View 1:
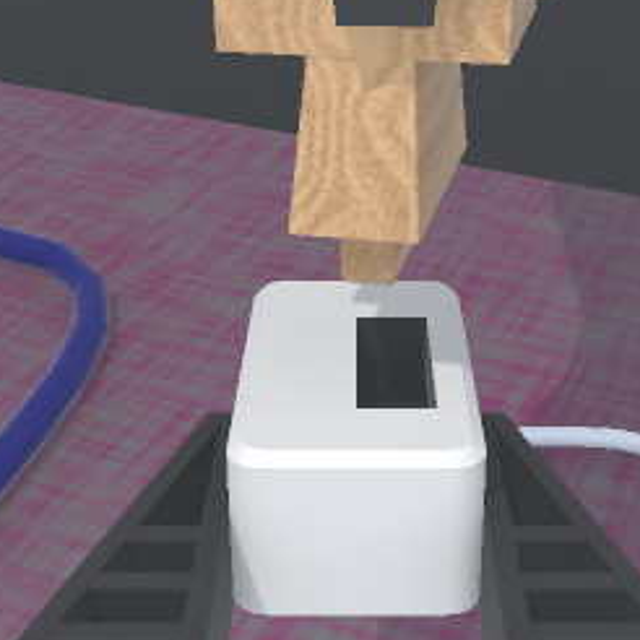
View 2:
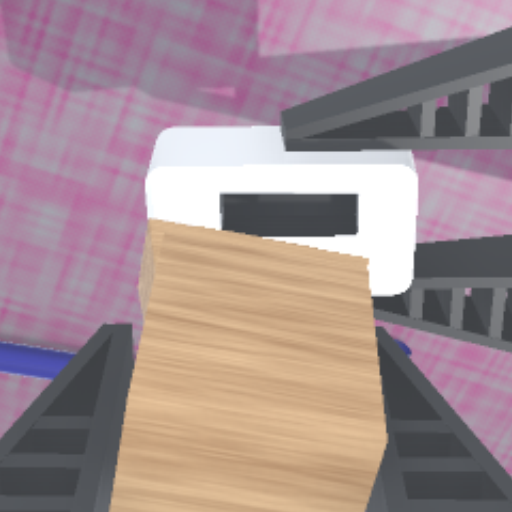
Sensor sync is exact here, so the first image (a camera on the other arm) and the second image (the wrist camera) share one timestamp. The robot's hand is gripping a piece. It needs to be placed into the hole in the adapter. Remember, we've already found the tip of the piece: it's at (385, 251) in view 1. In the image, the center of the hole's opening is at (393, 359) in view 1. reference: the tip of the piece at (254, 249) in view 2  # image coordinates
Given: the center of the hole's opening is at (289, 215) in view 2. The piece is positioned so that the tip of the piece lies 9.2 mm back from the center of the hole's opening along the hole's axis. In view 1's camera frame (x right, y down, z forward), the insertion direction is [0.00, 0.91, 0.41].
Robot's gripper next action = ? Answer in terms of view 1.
Turn the piece 12° counterclockwise, as seen from its back end. Shift the piece 0.9 mm right and 4.9 mm toward the camera. Then slide it straight in.
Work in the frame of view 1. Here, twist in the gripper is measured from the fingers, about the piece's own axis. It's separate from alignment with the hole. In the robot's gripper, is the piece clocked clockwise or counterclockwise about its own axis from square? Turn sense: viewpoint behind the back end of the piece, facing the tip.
clockwise
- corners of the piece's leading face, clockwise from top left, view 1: (379, 221), (422, 224), (392, 285), (343, 282)
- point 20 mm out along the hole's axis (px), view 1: (396, 158)
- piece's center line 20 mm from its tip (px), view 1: (387, 45)
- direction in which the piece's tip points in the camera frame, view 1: [0.00, 0.91, 0.41]
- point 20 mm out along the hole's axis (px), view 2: (288, 284)
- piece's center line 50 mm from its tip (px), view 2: (237, 486)
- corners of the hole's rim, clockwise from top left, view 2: (219, 193), (359, 192), (357, 236), (221, 236)
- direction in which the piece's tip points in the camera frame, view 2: [0.03, -0.51, 0.86]
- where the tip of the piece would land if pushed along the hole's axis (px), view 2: (256, 219)
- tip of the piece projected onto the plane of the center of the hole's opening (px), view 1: (384, 338)
